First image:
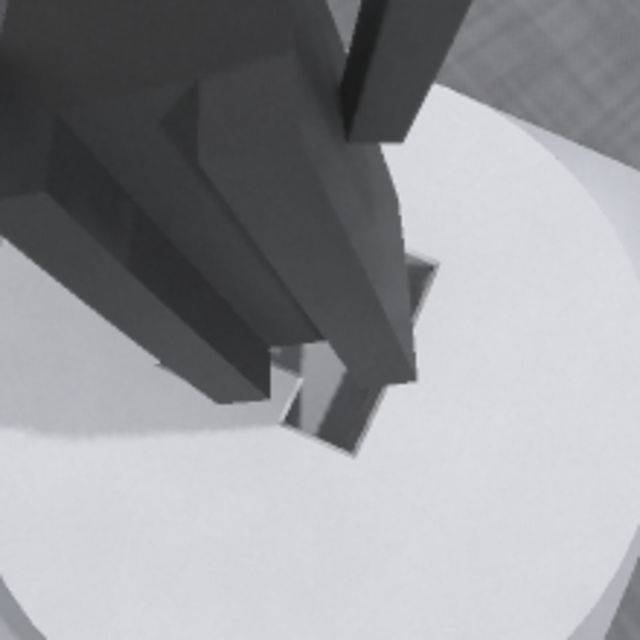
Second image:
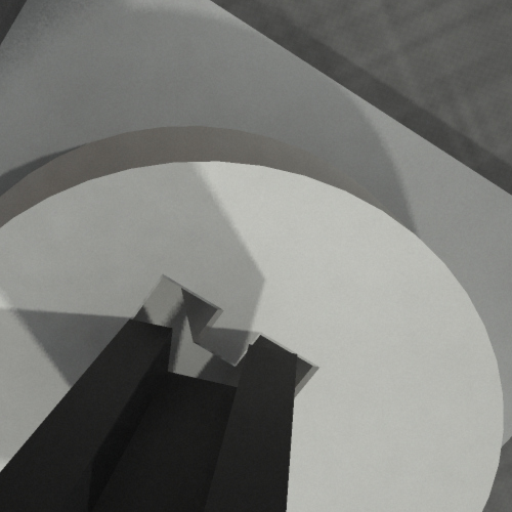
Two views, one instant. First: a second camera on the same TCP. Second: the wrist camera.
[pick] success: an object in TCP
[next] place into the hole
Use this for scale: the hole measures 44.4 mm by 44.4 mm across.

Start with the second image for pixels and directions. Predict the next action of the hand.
Tilt the object's rear end 14 degrees right and 15 degrees farther from the camera, pivoting on its tip. Roll it 28 degrees clockwise, as seen from its rear end. Then guide it straight in.
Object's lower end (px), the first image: [311, 300]
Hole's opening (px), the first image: [301, 314]
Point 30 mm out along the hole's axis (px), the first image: [309, 279]
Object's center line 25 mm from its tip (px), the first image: [276, 248]
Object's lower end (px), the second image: [200, 416]
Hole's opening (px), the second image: [188, 390]
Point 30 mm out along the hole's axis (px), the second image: [204, 477]
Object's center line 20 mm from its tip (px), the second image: [185, 456]
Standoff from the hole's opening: 10.4 mm
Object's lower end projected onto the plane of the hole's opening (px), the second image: [195, 389]
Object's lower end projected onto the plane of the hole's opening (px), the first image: [308, 311]

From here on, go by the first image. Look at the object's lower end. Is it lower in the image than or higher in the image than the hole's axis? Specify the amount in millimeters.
0.5 mm higher
